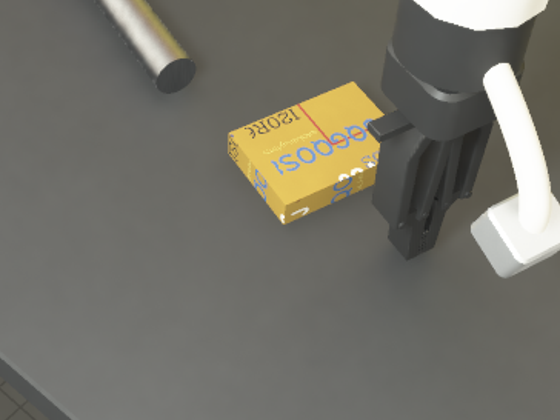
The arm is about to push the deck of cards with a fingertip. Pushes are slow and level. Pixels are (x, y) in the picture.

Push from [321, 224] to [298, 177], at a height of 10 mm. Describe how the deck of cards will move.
It slides, and turns clockwise by about 15° (seen from above).
